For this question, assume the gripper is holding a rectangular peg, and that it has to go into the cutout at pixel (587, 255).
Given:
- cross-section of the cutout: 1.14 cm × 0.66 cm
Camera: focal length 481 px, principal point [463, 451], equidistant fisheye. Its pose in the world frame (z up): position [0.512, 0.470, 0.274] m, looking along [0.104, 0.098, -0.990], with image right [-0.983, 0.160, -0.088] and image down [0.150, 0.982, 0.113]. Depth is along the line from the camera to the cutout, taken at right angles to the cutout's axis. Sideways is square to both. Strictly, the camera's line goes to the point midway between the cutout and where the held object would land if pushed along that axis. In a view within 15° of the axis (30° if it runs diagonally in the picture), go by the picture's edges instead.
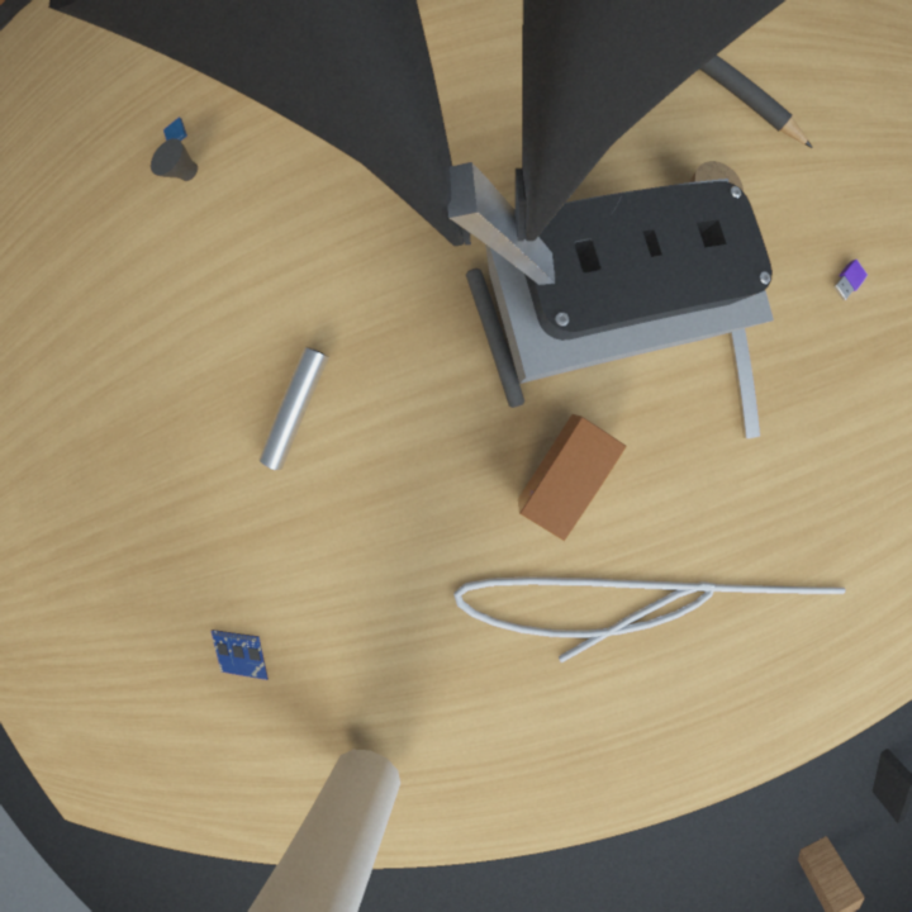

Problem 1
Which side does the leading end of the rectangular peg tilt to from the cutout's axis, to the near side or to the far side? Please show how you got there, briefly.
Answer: Leading end at [545, 268]
50 mm back along its center line: [499, 224]
If it were straight, that would be at [563, 209]
The difference has a component of 35.5 px to the near side
At about 4.2 px/mm, that's 35.5 / 4.2 = 8.5 mm
Its back end leans asin(8.5 / 50) = 10° that way, so its leading end points to the far side
Answer: far side

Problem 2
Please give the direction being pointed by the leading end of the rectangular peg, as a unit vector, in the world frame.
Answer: [-0.28, -0.01, -0.96]

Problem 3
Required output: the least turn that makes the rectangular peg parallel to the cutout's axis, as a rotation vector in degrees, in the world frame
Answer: [1, -16, 0]

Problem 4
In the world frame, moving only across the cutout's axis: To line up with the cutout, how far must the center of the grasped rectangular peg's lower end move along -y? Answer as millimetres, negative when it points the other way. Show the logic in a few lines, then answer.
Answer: Move right ≈ 10.8 mm, along [-0.83, 0.56, 0.00]
Move to the far side ≈ 14.7 mm, along [-0.56, -0.83, 0.00]
y: 10.8 × 0.56 + 14.7 × -0.83 = -6.2 mm
Answer: 6.2

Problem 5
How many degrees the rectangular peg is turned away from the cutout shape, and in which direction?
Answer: 11° clockwise

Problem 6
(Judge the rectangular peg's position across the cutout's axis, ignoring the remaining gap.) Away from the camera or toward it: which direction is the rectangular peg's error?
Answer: Toward the camera.

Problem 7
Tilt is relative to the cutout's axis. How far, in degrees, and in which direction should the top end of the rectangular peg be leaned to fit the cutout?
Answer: 13° to the right

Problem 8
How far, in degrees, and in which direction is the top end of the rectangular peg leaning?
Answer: 13° to the left

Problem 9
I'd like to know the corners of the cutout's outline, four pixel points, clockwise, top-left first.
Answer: [573, 242], [591, 238], [601, 269], [583, 272]

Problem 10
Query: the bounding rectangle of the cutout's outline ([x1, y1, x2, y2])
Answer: [573, 238, 601, 272]

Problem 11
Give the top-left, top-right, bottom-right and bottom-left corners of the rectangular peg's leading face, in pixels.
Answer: [535, 254], [551, 252], [555, 282], [538, 284]

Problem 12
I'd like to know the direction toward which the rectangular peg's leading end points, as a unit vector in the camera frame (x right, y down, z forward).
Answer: [0.36, -0.16, 0.92]

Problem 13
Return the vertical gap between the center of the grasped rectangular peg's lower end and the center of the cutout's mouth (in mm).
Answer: 13.4 mm

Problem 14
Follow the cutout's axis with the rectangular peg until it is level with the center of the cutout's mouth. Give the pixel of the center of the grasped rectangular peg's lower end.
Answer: [542, 278]

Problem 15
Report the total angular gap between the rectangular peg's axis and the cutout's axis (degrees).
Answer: 16°

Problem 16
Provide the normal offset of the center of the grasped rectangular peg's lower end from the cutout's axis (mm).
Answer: 18.3 mm
